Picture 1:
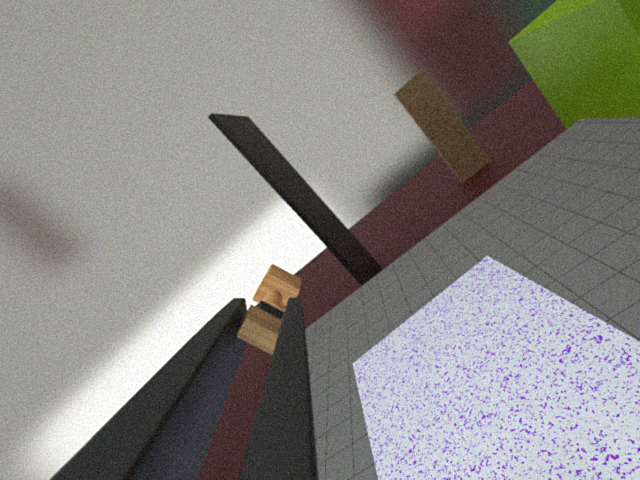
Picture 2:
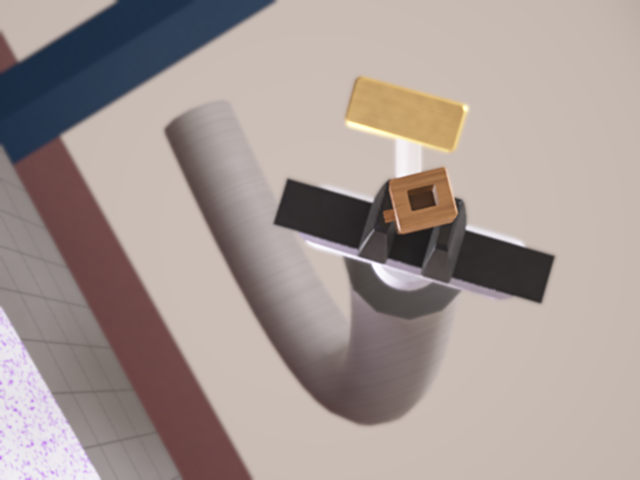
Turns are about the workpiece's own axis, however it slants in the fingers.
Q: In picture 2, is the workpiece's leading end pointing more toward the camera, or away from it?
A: Toward

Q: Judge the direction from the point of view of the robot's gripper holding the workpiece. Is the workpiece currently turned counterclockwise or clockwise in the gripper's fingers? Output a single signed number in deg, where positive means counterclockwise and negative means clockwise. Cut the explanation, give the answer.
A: -30
